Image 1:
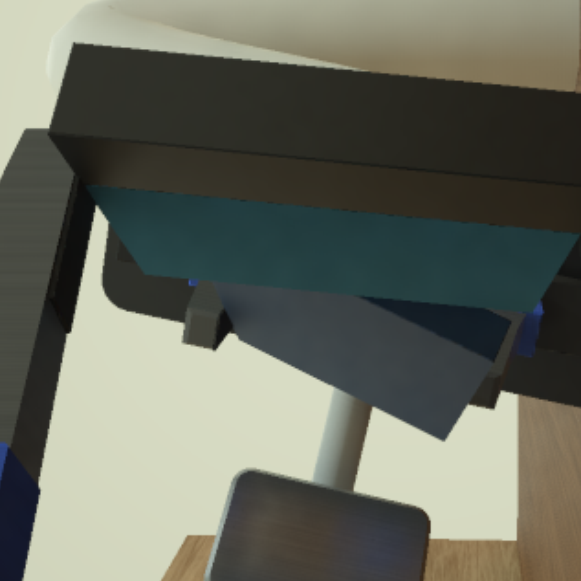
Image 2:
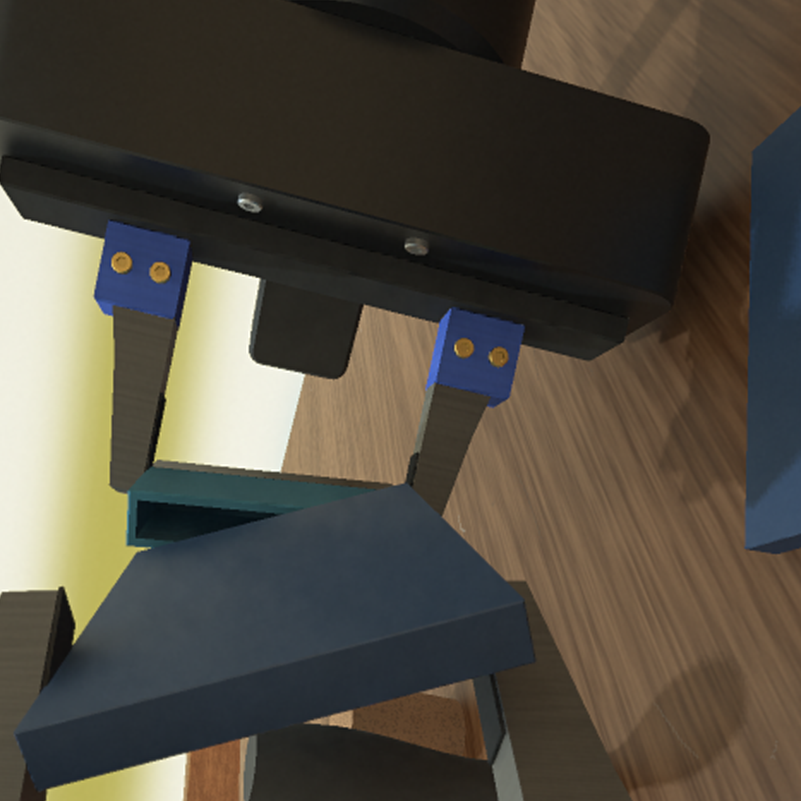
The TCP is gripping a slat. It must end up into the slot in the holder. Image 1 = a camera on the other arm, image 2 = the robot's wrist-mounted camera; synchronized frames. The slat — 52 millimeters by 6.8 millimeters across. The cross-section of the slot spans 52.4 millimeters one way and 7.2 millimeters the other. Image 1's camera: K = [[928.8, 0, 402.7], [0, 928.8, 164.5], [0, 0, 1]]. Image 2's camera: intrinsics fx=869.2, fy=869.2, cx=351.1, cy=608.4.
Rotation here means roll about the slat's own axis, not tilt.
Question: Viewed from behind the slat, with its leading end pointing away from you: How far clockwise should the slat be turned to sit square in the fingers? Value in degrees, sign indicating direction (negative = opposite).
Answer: 13.9
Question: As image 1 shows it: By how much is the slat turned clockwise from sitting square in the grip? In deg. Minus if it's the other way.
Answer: 13.9
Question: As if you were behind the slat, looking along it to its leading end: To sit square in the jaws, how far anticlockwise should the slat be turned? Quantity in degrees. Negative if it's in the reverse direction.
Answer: -13.9
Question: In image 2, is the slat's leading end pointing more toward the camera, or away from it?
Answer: Away
